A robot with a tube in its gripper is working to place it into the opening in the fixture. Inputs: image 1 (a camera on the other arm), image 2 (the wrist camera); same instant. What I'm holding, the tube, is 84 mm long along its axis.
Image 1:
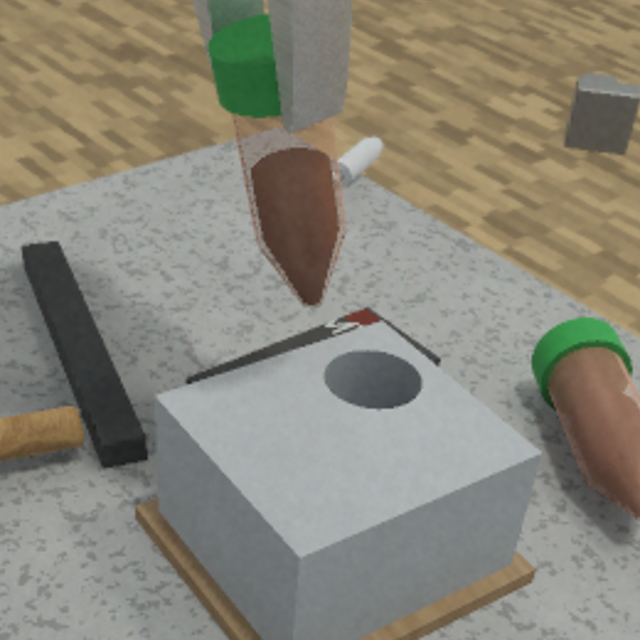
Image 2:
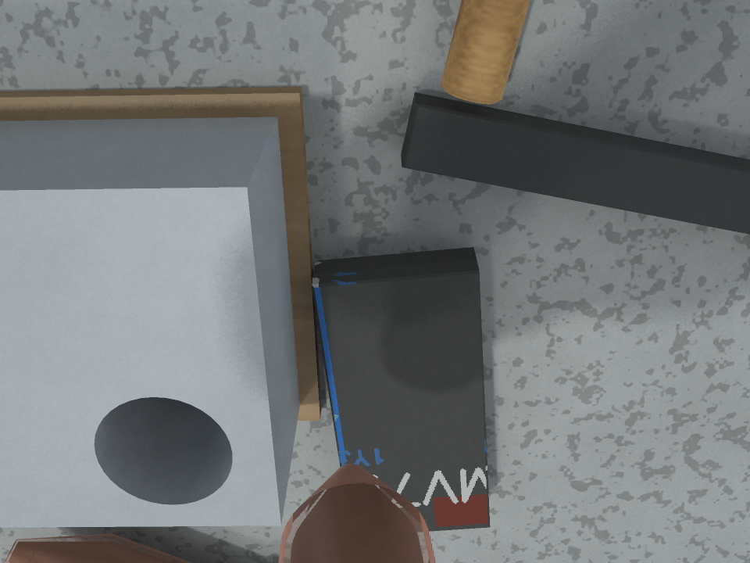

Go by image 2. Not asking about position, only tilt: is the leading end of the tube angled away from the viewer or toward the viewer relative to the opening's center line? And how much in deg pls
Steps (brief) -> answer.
Leading end at [350, 478]
20 mm back along its center line: [354, 534]
If it were straight, that would be at [346, 551]
The difference has a component of 16.2 px toward the viewer
At about 3.94 px/mm, that's 16.2 / 3.94 = 4.1 mm
Its back end leans asin(4.1 / 20) = 12° that way, so its leading end points away from the viewer
Answer: 12 degrees away

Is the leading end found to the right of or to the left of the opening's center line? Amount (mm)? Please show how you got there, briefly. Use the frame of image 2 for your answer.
Leading end at [350, 478], opening at [163, 453]
Gap along the axis ≈ 2.6 mm
Pushed straight in, it lands at [351, 469]
Its miss has a component of 186.7 px to the right
Scale that way ≈ 4.71 px/mm
Offset = 186.7 / 4.71 = 39.6 mm
Answer: 39.6 mm right
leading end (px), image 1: [312, 301]
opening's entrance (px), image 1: [373, 378]
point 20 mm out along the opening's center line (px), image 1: [380, 321]
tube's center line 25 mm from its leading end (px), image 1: [301, 232]
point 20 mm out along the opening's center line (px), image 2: [137, 523]
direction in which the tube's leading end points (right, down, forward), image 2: [-0.07, -0.29, 0.96]
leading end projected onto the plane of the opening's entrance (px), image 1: [311, 308]
